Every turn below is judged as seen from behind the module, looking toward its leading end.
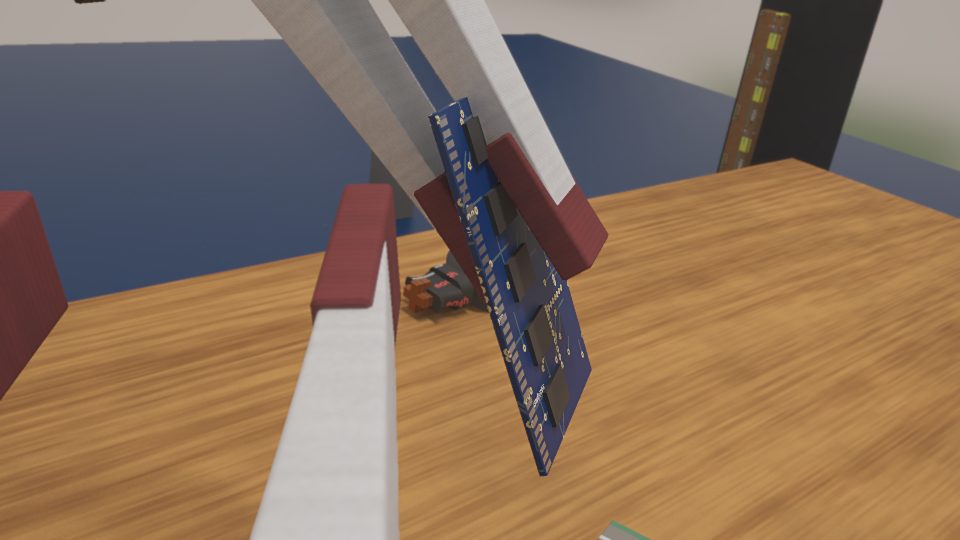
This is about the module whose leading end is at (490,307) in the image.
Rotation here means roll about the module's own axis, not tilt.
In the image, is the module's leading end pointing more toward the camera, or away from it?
Toward
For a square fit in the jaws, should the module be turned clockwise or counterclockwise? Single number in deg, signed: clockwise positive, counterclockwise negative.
17.4
